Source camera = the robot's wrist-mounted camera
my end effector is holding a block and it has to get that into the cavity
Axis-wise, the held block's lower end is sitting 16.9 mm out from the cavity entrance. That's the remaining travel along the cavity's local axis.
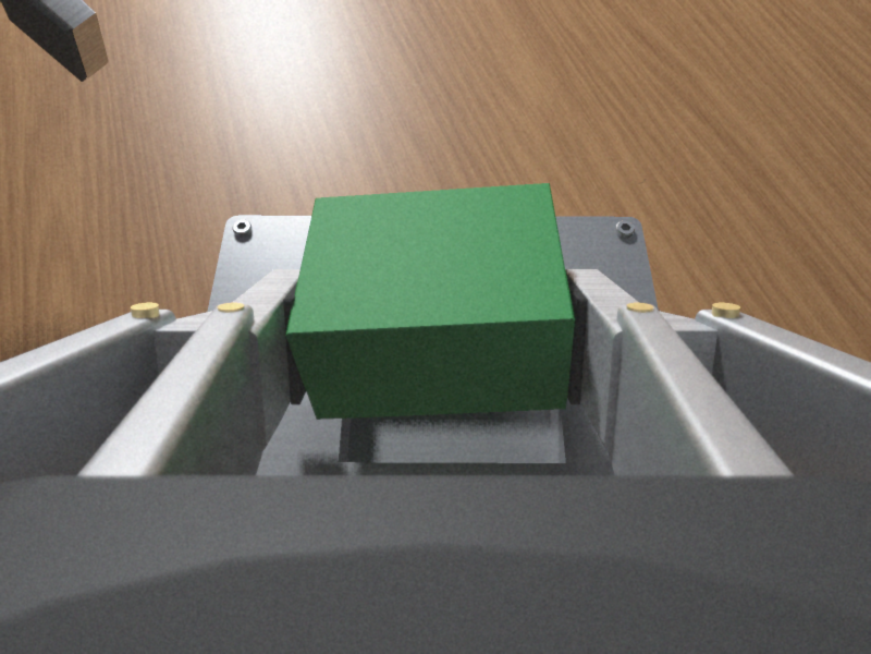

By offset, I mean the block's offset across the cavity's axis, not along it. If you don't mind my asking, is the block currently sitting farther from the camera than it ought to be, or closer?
farther
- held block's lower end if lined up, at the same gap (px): [452, 349]
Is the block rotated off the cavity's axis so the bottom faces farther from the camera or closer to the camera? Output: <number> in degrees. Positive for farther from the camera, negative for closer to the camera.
-12
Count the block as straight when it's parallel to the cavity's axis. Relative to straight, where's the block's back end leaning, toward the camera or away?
It's leaning away from the camera.
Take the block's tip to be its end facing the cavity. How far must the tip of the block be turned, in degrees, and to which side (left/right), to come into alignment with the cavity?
5 degrees, left
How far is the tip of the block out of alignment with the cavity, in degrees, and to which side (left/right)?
5 degrees, right
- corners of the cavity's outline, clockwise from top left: [350, 309], [550, 309], [565, 463], [338, 462]
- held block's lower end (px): [440, 341]
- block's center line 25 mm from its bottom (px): [431, 263]
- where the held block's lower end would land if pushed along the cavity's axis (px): [439, 373]
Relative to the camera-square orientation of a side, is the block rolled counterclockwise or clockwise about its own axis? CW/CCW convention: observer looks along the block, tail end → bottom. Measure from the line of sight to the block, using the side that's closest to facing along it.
clockwise
